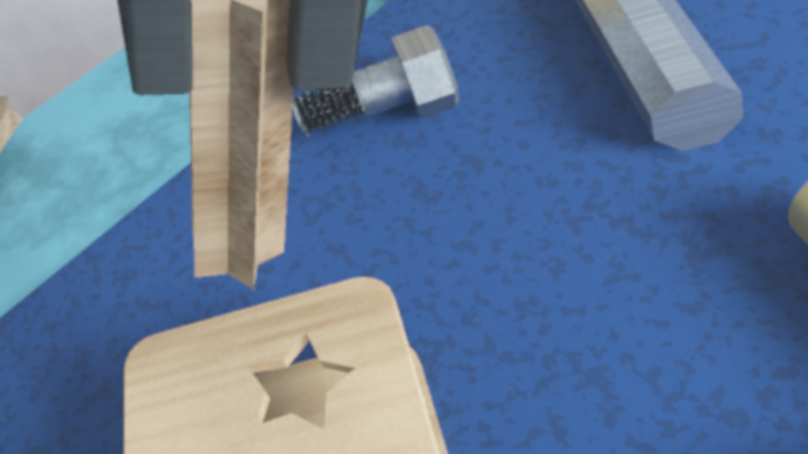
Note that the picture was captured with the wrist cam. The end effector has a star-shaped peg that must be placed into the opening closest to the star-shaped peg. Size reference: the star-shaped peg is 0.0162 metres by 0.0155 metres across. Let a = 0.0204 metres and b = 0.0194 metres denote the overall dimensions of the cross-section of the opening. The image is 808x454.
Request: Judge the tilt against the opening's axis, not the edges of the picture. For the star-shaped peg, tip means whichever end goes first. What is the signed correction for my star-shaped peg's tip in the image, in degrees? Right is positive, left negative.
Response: 19°
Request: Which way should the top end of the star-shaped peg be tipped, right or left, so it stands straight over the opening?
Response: It should be tipped left.
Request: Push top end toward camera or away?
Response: away
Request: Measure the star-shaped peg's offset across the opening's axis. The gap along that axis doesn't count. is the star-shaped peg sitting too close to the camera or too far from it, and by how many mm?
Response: too far from the camera, 11 mm
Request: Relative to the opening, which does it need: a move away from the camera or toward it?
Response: toward
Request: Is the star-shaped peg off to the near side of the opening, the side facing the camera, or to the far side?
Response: far
